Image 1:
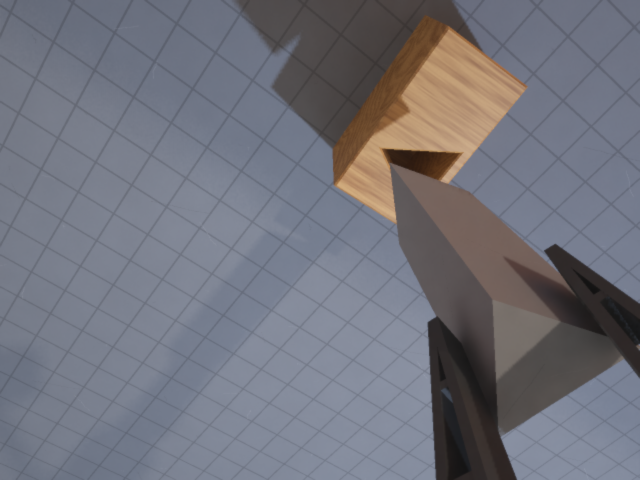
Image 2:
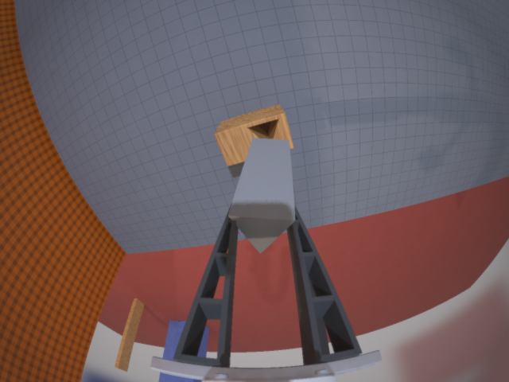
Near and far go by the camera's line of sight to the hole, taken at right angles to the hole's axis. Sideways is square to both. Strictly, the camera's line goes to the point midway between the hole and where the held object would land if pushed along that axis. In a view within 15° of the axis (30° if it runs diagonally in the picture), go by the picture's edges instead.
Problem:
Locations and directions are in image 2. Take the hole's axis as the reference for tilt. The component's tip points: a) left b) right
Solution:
b
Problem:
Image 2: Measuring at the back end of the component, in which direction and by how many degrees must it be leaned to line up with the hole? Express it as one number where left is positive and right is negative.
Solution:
-6.6°
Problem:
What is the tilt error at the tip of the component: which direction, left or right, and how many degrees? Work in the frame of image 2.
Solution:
Right, 6.6°
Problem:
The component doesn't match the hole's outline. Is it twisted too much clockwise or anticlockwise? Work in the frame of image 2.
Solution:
clockwise
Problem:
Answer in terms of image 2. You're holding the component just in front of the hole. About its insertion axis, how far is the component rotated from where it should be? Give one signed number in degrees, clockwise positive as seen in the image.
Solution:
+17.4°
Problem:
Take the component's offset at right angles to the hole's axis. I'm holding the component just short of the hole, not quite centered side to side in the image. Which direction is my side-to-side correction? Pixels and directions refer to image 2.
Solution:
Leftward.
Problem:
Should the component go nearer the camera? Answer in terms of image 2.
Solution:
Yes
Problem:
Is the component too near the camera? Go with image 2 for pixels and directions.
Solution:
No
